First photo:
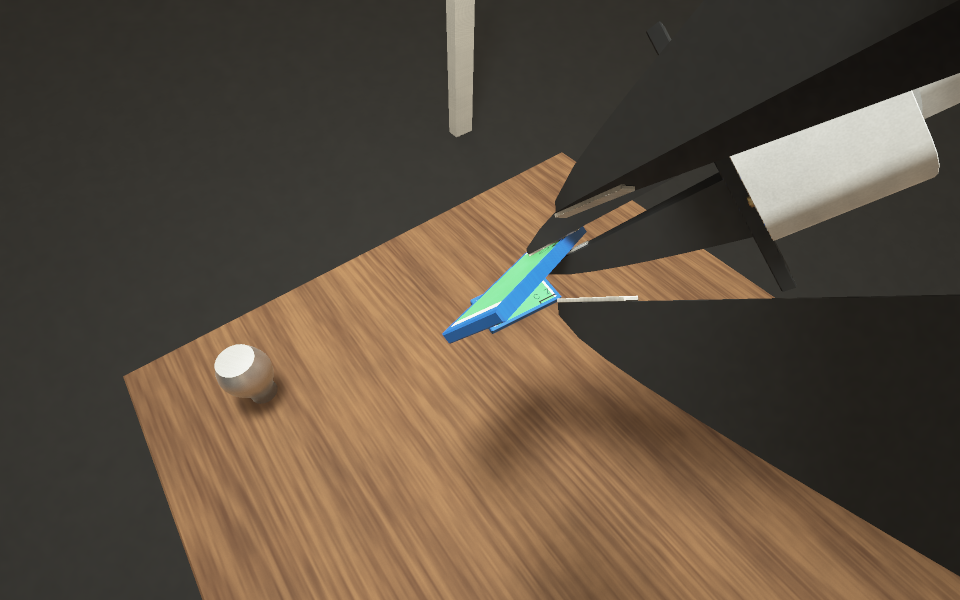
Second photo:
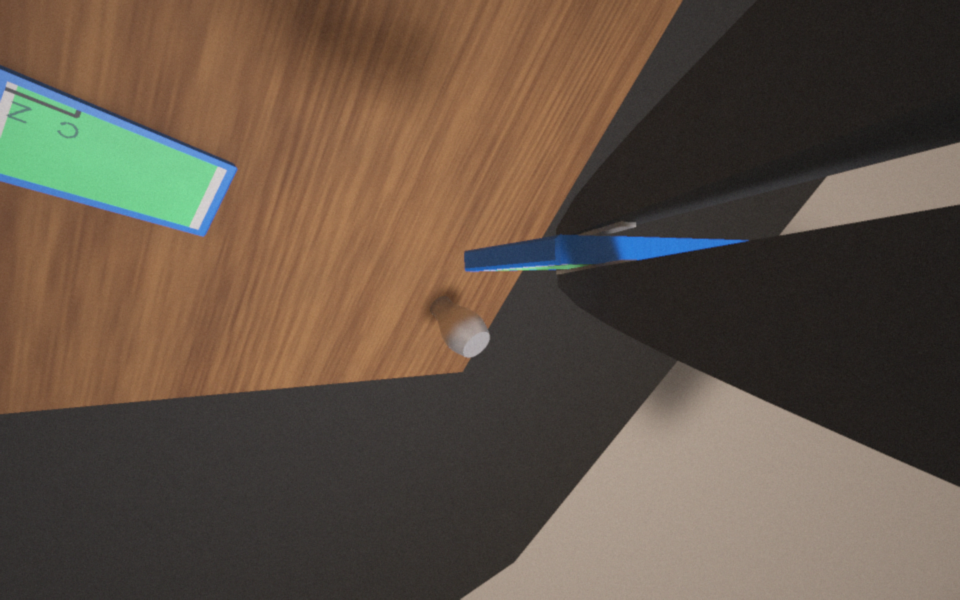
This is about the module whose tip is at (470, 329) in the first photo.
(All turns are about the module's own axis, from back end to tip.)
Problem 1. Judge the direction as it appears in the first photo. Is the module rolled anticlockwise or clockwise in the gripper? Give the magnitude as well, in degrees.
Anticlockwise, 2 deg
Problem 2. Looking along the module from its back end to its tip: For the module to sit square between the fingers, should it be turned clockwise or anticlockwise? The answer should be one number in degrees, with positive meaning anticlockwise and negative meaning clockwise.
+2
